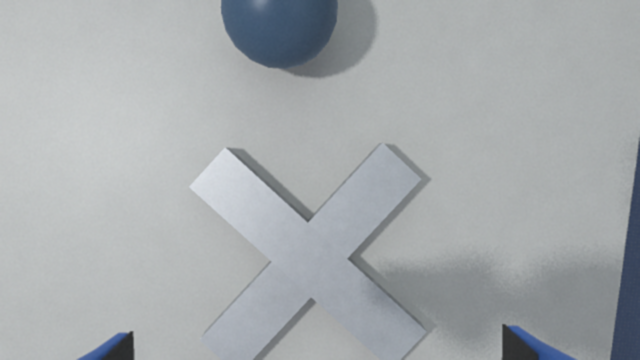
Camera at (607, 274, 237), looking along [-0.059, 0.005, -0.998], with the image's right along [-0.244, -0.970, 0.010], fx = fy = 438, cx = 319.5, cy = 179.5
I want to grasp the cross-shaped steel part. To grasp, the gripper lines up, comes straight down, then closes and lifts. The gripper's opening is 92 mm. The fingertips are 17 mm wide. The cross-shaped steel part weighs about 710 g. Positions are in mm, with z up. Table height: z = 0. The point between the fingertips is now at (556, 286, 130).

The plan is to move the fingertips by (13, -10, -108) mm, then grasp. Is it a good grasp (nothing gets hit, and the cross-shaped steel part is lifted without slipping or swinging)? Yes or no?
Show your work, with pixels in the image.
Open fingertips: (238, 229) and (423, 226)
Their height above the table: 22 mm
Way in: clear.
Between the pads: nothing. They close 9 mm short of it.
Answer: No
